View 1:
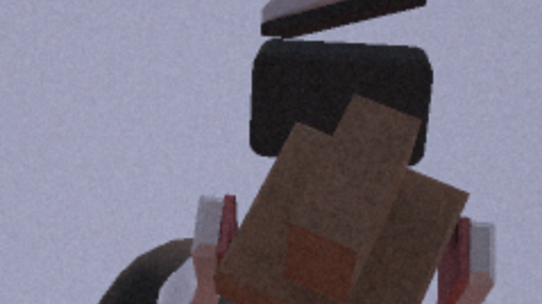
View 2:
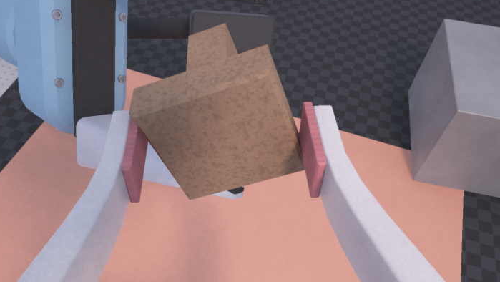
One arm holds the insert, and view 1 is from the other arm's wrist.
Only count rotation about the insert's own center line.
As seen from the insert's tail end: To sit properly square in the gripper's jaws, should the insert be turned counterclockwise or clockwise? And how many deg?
clockwise, 20 deg

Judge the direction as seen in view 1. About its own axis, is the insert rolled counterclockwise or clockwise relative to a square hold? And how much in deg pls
clockwise, 20 deg
